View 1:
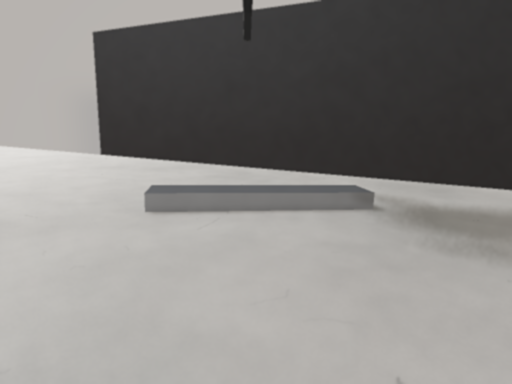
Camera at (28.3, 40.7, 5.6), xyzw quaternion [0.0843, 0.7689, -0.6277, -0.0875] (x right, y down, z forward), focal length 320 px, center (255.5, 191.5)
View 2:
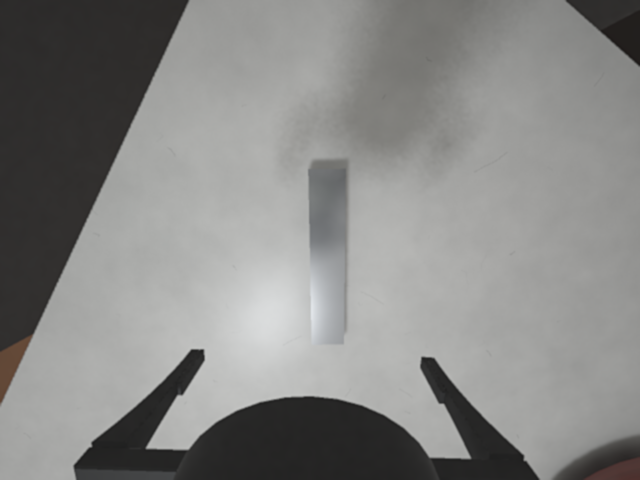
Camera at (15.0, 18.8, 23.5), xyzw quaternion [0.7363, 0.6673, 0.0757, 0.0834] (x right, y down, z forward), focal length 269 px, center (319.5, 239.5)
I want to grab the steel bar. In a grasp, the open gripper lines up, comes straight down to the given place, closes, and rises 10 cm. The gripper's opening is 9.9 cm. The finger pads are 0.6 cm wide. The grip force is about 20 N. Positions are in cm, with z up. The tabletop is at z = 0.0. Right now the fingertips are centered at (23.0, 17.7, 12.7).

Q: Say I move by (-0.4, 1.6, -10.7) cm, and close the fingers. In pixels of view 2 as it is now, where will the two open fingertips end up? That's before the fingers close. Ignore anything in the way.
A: (276, 267) and (393, 272)

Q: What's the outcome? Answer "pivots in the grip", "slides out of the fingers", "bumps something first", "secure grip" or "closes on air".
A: closes on air

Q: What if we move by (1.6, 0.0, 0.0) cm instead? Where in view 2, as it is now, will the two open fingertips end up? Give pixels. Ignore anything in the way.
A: (211, 383) and (420, 390)

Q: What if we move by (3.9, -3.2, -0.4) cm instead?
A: (161, 421) and (356, 428)
